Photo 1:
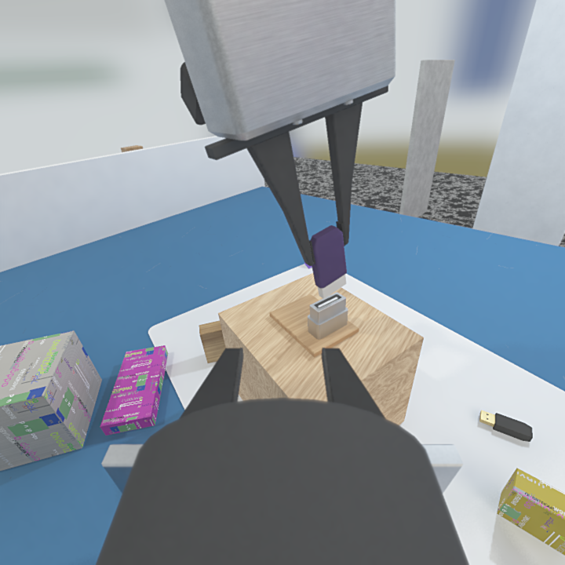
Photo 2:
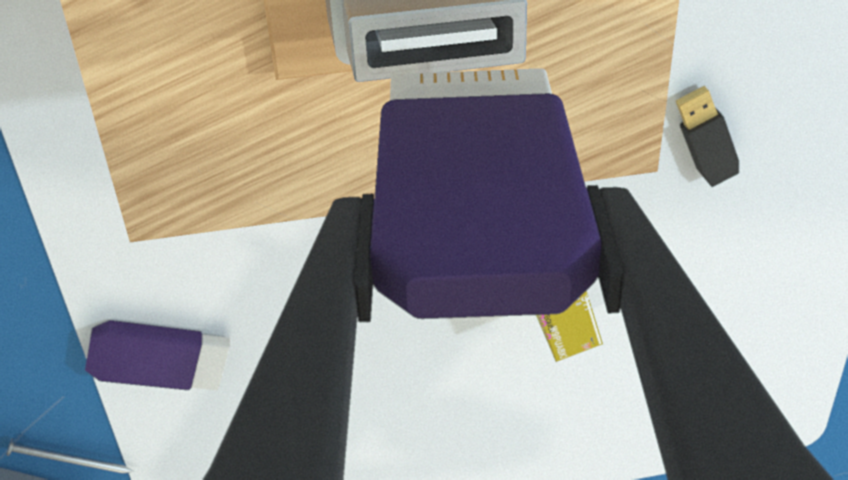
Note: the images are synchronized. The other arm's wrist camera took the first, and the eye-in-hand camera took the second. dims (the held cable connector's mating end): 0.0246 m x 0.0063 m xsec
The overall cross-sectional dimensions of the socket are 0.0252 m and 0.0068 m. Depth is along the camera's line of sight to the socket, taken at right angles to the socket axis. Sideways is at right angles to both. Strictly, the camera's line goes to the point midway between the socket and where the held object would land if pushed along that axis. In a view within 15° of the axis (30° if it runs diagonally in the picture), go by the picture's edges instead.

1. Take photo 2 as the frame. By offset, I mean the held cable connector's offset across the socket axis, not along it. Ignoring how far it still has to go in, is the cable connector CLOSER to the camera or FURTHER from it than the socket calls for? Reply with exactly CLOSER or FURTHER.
FURTHER
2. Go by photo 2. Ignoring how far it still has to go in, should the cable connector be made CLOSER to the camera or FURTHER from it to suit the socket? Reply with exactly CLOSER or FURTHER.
CLOSER
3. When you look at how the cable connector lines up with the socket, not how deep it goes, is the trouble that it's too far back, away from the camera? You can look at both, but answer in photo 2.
Yes
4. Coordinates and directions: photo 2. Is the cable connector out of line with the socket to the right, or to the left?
right
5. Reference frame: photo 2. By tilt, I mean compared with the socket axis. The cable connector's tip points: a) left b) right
b
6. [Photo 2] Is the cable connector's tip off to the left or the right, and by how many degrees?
The right, 9.0°
